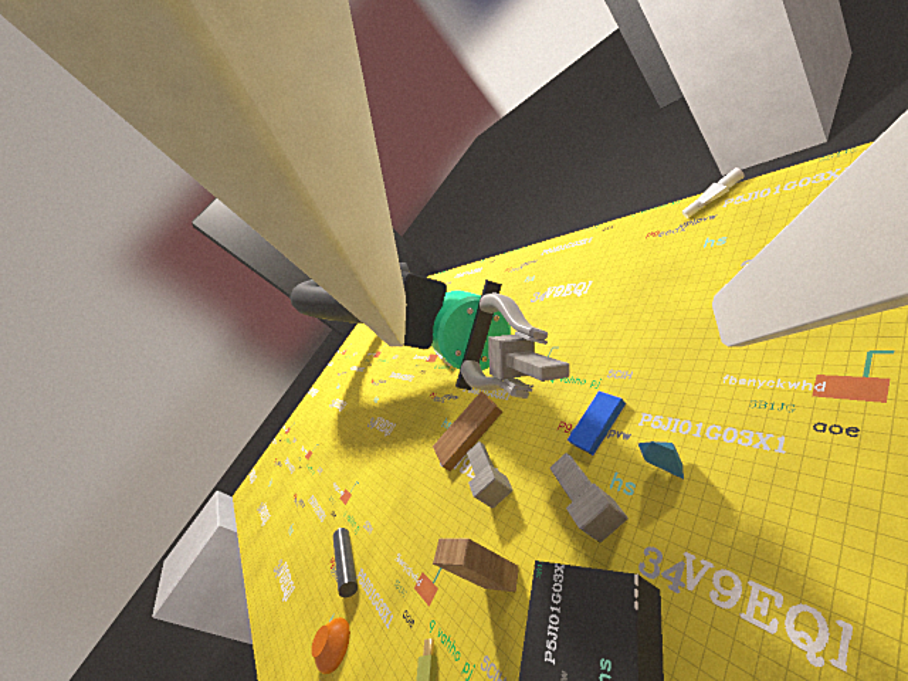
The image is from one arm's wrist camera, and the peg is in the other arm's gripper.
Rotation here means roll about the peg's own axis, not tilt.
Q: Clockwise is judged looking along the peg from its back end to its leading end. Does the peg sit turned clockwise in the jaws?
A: Yes
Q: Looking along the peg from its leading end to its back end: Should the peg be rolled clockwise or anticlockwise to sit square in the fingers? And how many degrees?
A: Clockwise, 17.8 deg
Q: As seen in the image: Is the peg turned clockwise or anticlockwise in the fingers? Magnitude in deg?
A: Anticlockwise, 17.8 deg
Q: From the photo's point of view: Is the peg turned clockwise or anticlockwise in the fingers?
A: Anticlockwise
